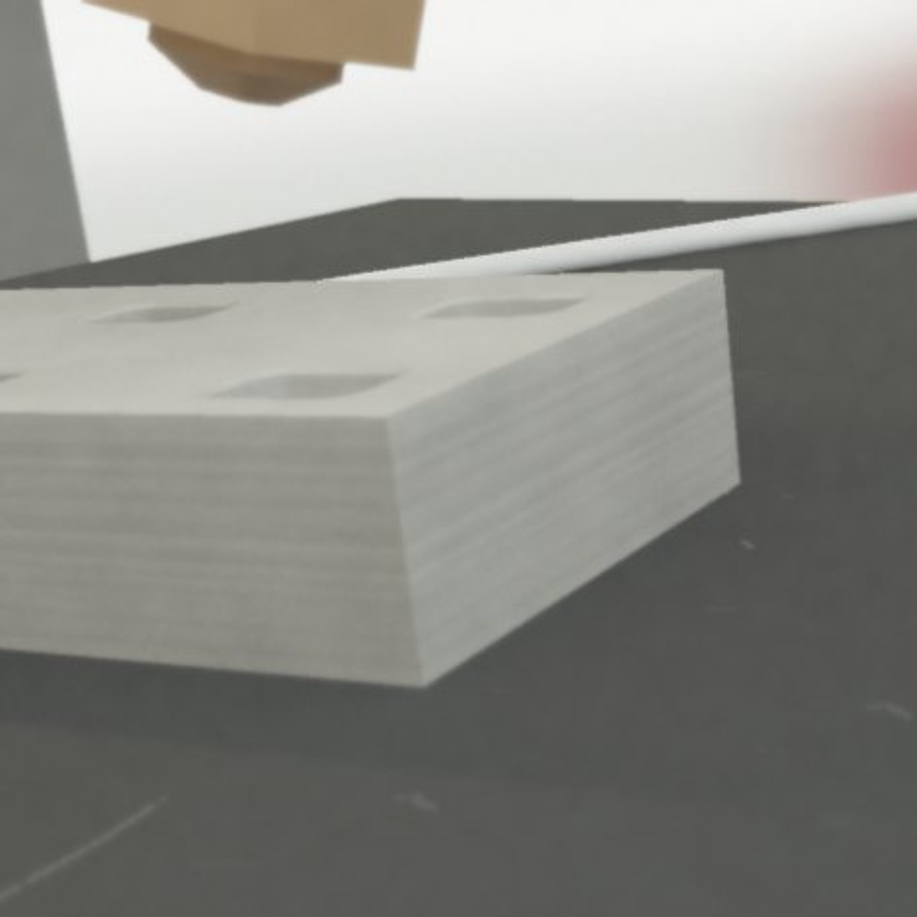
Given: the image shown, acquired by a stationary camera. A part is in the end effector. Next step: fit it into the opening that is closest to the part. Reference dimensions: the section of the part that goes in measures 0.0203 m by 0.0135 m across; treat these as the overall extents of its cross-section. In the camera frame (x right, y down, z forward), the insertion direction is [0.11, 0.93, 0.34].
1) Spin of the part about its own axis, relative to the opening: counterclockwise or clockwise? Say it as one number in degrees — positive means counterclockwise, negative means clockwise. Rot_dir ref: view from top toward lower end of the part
-13
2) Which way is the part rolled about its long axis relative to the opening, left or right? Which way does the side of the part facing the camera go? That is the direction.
Left
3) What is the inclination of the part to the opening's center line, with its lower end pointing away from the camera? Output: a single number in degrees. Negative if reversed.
3
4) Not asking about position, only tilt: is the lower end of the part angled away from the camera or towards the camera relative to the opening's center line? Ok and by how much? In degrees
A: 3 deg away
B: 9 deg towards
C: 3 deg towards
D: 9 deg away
A
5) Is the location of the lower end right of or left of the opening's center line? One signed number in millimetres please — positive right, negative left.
-2
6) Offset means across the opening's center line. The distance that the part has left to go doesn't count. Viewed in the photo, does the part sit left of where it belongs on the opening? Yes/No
Yes
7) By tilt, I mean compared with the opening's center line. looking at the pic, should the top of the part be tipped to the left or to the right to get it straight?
left
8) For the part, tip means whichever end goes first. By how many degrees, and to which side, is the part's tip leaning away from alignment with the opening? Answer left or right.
17 degrees, left
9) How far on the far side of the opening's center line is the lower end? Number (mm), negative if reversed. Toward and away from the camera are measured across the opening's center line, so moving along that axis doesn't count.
2
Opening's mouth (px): (302, 382)
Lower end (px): (239, 98)
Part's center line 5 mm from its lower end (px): (245, 49)
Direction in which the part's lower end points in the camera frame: [-0.19, 0.92, 0.35]
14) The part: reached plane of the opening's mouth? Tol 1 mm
No
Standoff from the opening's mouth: 30 mm
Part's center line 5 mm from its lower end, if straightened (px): (231, 48)
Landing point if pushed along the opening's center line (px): (283, 382)
